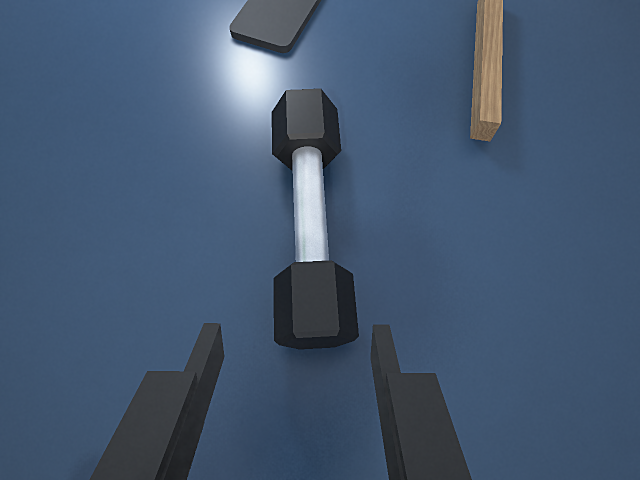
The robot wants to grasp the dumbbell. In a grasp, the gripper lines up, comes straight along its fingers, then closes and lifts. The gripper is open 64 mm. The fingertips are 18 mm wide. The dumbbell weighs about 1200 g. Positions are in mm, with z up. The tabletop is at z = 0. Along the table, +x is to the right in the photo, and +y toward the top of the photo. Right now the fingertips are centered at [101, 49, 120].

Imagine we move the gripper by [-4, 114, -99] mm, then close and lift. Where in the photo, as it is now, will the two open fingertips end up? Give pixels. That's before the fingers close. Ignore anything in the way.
[259, 213] and [343, 213]

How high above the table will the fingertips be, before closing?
20 mm

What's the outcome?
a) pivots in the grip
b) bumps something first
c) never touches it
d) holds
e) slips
d
